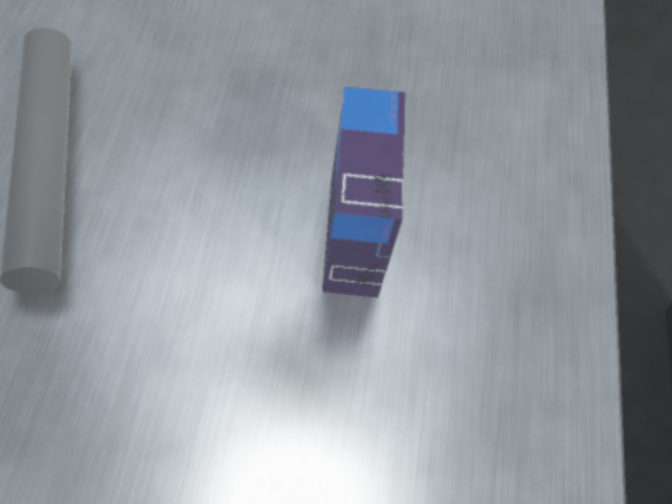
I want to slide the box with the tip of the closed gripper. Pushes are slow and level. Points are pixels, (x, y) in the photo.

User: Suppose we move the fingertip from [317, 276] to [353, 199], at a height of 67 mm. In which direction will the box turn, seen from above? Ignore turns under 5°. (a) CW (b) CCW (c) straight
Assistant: c
